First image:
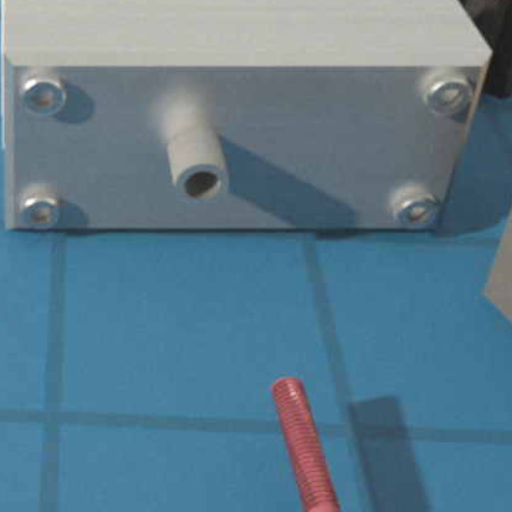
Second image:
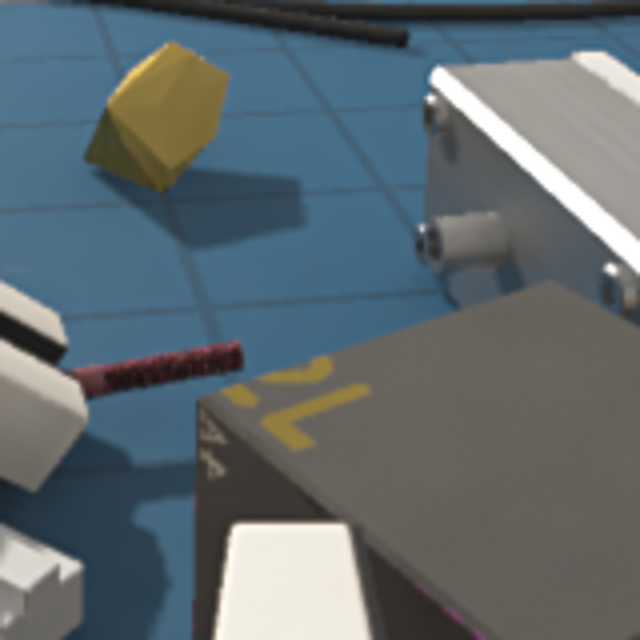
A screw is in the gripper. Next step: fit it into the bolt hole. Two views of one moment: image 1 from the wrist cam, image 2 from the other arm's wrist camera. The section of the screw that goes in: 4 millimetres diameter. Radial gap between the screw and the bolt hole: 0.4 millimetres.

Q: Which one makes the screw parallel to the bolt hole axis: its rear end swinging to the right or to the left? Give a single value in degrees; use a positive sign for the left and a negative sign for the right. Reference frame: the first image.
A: 1

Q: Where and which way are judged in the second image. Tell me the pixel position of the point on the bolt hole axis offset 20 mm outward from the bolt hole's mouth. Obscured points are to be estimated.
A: (289, 260)

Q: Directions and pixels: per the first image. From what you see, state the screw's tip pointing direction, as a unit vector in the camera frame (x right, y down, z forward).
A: [-0.04, -0.63, 0.77]

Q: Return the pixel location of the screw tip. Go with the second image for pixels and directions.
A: (240, 355)

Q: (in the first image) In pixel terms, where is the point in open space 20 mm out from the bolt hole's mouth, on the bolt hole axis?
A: (223, 285)

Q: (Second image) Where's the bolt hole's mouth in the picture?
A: (434, 246)

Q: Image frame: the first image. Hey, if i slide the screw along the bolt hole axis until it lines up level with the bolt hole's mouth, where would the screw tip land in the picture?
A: (247, 234)

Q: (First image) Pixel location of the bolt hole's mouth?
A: (202, 185)

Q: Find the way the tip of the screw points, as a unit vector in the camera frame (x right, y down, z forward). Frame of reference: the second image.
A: [0.96, -0.11, 0.27]

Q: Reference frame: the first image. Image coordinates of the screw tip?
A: (286, 386)

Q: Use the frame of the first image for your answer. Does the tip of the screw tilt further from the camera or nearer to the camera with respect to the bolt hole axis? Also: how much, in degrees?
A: nearer, 4°

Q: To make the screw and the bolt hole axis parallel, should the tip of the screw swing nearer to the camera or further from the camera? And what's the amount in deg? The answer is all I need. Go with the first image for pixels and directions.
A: further, 4°

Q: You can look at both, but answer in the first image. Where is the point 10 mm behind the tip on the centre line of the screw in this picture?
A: (306, 456)

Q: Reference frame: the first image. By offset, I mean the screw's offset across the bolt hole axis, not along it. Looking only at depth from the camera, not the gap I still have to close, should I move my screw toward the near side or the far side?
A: Toward the near side.

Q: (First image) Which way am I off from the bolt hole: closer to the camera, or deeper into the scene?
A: Deeper into the scene.

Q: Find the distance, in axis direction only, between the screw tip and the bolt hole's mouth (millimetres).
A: 28.4 mm

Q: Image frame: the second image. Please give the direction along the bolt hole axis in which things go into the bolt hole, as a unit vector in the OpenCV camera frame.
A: [0.97, -0.05, 0.25]

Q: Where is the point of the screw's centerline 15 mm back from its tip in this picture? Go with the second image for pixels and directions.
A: (123, 376)

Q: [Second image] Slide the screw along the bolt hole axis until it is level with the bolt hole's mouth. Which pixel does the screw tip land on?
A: (450, 332)
